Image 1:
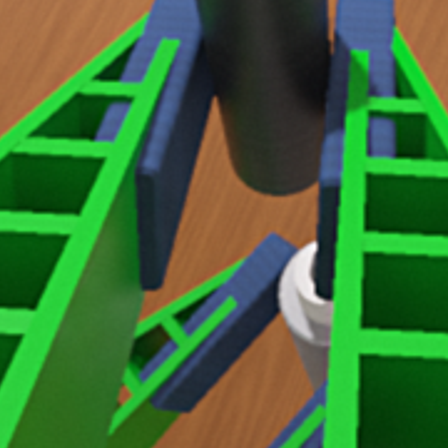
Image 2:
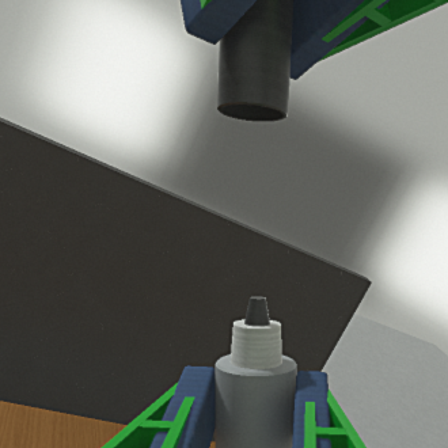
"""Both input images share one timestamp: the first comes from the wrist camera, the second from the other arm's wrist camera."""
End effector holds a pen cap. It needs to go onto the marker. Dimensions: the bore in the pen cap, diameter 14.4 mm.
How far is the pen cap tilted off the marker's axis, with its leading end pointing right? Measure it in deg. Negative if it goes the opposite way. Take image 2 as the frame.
-1
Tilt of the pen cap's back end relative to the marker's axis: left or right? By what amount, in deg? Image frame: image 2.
Right, 1°
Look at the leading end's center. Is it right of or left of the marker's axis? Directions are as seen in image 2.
Left
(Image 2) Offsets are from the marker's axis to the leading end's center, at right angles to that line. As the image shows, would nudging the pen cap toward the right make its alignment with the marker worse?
No
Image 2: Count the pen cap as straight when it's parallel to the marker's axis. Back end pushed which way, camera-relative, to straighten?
Toward the camera.
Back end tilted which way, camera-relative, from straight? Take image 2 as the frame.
Away from the camera.
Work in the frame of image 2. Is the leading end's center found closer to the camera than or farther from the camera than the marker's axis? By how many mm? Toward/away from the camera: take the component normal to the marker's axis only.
0 mm
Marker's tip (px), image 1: (322, 258)
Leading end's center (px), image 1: (282, 146)
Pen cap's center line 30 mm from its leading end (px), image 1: (267, 35)
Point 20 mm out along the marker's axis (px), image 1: (310, 215)
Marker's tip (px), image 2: (257, 297)
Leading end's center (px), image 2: (252, 113)
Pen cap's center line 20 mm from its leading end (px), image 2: (256, 22)
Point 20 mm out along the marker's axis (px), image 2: (259, 216)
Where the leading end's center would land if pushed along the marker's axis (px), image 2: (249, 297)
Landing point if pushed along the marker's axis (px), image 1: (313, 252)
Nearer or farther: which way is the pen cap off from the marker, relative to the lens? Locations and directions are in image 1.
Farther
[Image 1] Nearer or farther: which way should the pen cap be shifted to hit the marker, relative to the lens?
Nearer
